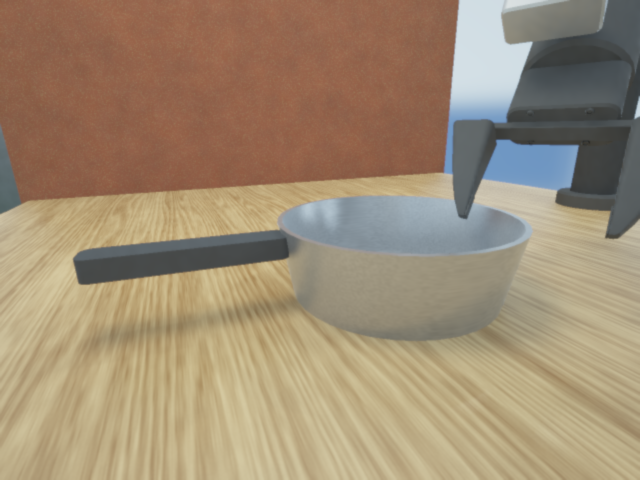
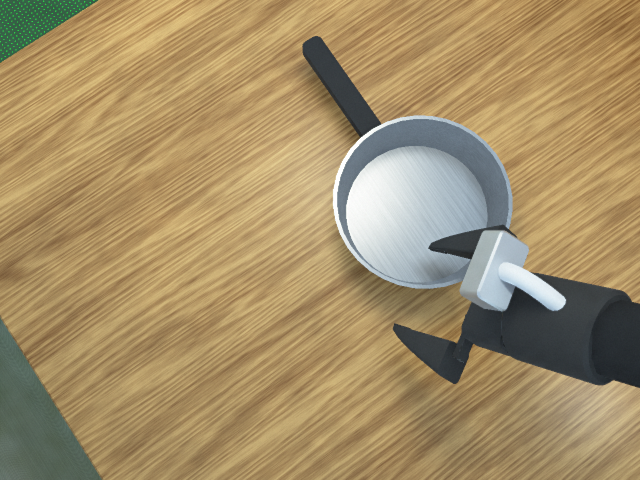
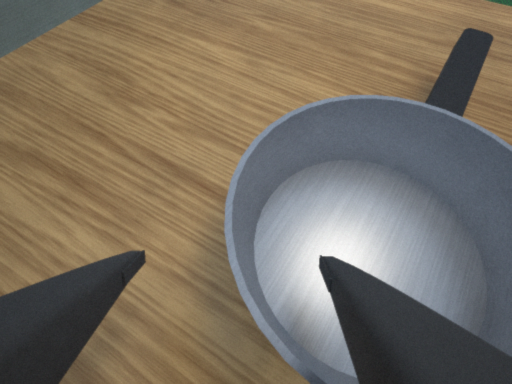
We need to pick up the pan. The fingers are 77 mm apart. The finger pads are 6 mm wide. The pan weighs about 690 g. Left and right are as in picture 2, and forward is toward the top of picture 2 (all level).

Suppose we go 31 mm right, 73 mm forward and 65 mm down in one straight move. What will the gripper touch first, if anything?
The pan
